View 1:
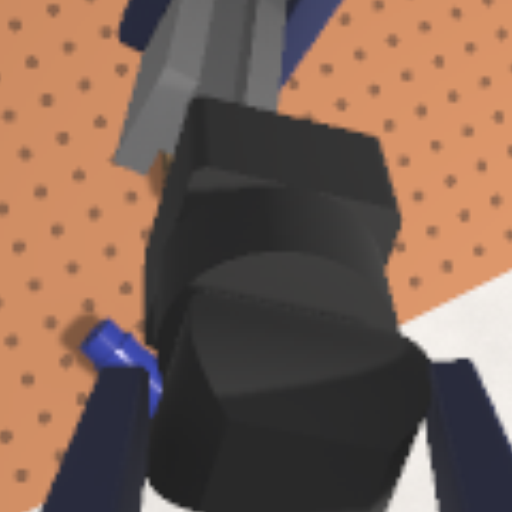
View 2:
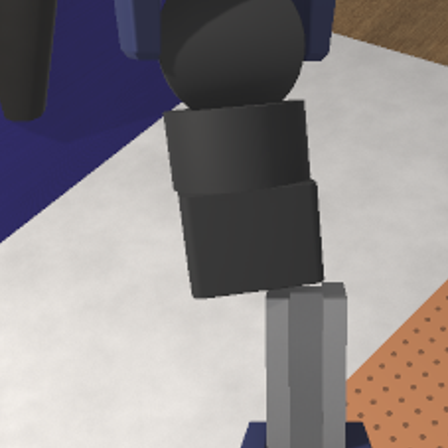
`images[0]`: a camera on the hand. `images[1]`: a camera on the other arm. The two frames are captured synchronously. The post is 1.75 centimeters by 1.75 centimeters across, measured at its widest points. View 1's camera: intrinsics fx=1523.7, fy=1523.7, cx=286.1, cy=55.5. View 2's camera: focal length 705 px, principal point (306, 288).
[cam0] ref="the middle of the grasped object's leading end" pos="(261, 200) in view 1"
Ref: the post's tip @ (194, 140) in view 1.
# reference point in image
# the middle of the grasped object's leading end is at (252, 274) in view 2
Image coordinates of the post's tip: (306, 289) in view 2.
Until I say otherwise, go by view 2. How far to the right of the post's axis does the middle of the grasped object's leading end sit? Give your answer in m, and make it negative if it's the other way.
-0.012
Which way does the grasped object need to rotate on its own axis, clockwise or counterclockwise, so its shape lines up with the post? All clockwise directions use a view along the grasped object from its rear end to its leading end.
clockwise
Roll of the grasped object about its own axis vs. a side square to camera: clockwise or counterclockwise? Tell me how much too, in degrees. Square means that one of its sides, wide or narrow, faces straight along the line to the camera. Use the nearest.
counterclockwise, 6 degrees
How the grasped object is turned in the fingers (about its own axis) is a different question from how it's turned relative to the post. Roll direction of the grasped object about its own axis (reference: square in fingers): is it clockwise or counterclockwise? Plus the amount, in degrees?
clockwise, 17 degrees
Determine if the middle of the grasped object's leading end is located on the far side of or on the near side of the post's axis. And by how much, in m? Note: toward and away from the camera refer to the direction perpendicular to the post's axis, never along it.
far side, 0.003 m
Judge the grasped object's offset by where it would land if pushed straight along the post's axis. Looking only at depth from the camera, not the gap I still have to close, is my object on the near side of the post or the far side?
It's on the far side.
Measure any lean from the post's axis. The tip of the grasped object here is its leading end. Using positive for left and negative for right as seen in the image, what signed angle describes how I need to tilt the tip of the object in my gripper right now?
5°
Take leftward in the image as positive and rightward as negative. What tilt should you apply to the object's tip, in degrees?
5°
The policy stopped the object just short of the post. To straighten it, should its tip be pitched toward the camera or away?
Its tip should be pitched toward the camera.
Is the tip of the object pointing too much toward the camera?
No
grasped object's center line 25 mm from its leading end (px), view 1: (272, 296)
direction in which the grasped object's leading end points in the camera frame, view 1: [-0.07, -0.41, 0.91]
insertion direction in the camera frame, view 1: [0.03, -0.43, 0.90]
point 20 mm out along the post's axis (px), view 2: (306, 200)
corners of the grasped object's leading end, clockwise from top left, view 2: (187, 268), (301, 253), (326, 282), (192, 300)
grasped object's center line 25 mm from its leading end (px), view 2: (240, 164)
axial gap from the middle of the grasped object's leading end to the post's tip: 0.003 m
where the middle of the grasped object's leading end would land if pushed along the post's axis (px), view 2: (252, 287)
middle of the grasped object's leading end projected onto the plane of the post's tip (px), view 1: (262, 189)
